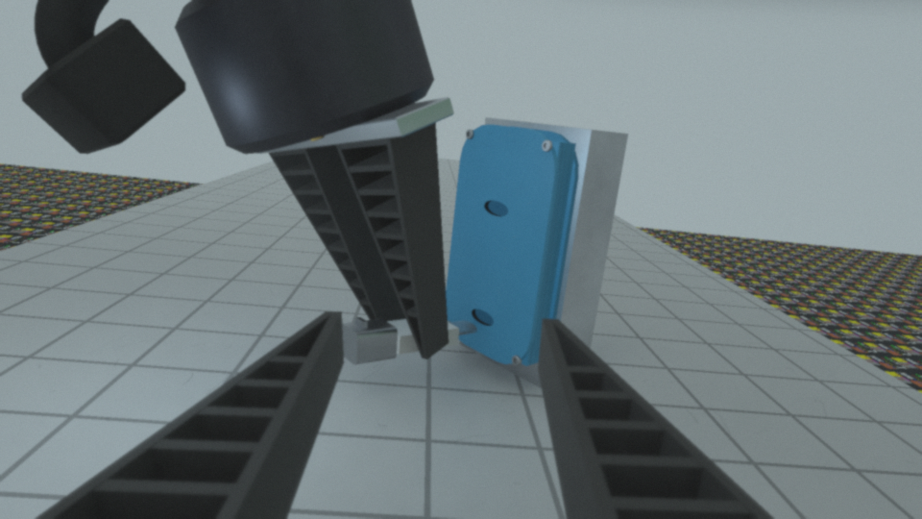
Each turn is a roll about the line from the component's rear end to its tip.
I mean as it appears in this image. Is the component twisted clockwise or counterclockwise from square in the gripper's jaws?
clockwise

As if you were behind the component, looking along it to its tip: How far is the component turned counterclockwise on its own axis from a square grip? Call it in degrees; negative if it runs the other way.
-6
